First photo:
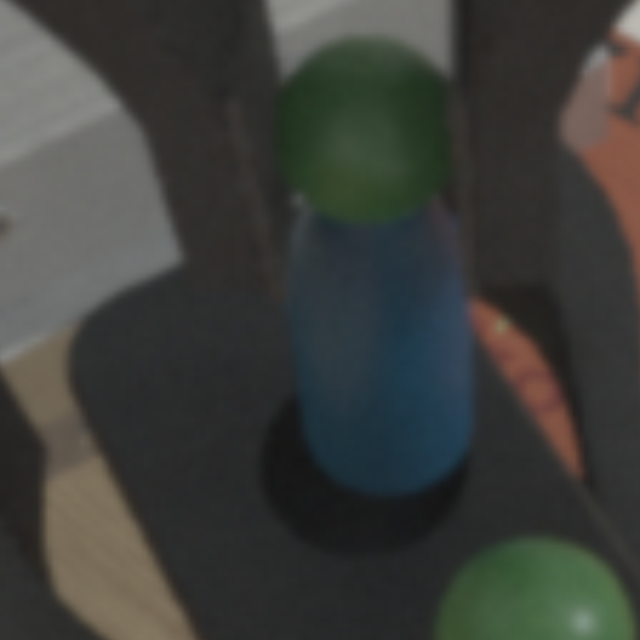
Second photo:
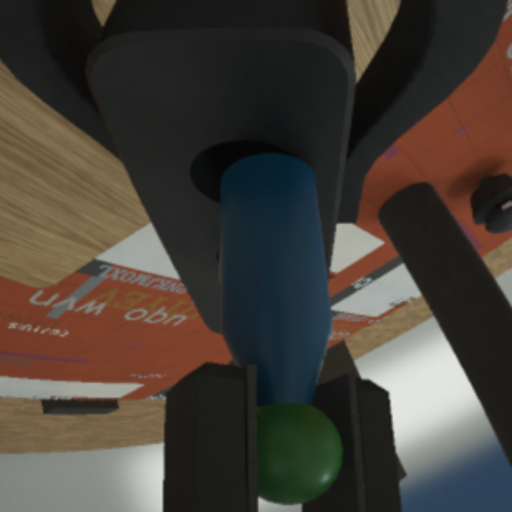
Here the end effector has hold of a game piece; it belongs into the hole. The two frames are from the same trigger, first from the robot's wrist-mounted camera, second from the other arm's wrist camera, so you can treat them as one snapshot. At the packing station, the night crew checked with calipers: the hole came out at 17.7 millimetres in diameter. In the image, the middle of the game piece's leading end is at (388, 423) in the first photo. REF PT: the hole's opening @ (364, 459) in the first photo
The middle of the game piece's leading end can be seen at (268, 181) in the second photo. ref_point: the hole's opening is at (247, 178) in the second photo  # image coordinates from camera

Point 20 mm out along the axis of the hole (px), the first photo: (333, 341)
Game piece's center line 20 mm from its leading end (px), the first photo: (378, 286)
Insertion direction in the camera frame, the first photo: [0.01, 0.59, 0.81]
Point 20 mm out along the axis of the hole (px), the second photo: (239, 303)
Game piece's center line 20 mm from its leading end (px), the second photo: (275, 309)
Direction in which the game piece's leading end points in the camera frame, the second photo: [-0.10, -0.80, 0.59]
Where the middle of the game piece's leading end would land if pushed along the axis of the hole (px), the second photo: (268, 173)
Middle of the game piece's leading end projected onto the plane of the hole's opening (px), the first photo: (390, 431)
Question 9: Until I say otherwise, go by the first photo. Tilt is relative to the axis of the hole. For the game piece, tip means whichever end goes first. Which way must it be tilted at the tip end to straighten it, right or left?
right
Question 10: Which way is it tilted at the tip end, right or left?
left
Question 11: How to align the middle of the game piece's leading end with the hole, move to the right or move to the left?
Left
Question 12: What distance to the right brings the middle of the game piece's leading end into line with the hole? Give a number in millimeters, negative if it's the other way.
-2.7
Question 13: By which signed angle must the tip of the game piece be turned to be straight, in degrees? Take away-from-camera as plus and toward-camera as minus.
+2.6°
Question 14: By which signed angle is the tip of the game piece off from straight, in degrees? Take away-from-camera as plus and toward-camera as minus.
-2.6°
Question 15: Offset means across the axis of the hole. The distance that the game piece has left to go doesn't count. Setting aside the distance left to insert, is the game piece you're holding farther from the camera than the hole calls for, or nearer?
Farther
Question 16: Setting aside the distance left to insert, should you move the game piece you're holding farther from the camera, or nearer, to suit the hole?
Nearer
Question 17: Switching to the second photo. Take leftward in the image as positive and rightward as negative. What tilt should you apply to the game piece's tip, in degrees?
-4.4°
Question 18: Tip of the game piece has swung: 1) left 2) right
1
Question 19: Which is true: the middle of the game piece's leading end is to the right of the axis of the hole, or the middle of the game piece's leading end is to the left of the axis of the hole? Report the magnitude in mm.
3.0 mm right
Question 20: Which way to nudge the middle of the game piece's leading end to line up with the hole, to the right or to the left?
Left
